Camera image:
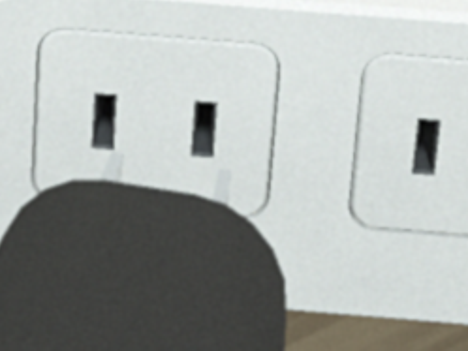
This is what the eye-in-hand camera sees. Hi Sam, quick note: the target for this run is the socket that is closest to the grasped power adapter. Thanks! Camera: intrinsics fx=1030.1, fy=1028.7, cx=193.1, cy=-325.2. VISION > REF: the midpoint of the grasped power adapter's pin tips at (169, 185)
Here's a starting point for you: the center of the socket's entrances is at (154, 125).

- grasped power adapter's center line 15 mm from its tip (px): (147, 262)
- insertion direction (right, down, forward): [0.03, -0.16, 0.99]
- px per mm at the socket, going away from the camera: 7.2
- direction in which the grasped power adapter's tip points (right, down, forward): [0.12, -0.03, 0.99]
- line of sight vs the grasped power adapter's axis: 29 degrees
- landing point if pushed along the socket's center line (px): (173, 132)

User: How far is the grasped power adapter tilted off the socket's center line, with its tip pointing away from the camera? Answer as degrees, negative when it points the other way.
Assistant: +7

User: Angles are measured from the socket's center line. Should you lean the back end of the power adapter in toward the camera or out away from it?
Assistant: away

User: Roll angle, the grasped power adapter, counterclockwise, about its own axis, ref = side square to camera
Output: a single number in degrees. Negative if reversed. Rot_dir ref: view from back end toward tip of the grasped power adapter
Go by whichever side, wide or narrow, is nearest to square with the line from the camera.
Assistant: +10

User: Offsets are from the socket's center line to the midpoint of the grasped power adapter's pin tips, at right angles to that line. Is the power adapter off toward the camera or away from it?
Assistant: away

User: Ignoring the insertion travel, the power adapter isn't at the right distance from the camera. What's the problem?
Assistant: It's too far from the camera.

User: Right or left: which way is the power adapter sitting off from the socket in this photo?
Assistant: right
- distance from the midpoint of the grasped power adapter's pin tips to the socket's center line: 3 mm
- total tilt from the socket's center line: 9 degrees
